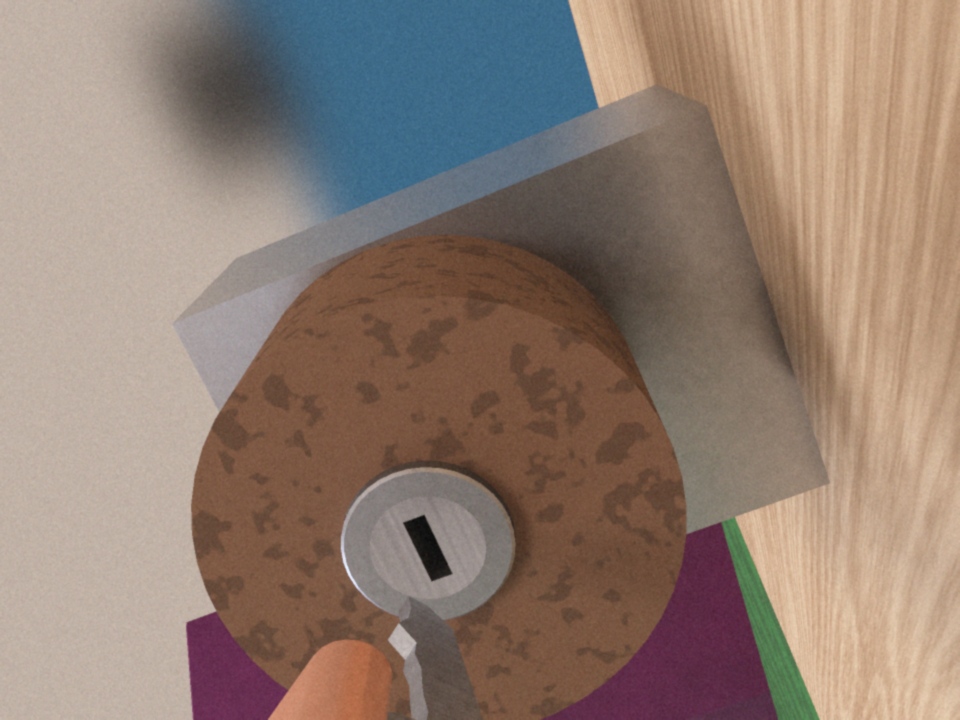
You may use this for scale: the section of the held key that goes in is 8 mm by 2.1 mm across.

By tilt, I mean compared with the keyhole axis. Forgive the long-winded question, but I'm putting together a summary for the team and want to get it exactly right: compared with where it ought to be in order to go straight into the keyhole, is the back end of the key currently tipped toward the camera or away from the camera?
Toward
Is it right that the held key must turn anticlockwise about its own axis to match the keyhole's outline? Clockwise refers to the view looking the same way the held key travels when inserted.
No
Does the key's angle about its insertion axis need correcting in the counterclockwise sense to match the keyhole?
No.
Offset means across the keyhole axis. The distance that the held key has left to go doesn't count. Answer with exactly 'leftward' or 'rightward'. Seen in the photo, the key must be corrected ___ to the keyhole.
rightward
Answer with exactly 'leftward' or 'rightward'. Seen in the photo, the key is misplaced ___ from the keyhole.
leftward
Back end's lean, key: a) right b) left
a
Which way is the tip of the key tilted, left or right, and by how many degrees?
Left, 10 degrees
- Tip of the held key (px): (412, 608)
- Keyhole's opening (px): (428, 548)
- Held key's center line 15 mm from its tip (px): (432, 684)
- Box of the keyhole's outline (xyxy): [402, 514, 452, 581]
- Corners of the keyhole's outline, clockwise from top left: (402, 522), (424, 514), (452, 573), (431, 581)
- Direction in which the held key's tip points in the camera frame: [-0.19, -0.24, 0.95]
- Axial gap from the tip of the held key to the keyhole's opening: 13 mm
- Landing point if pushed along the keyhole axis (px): (419, 546)
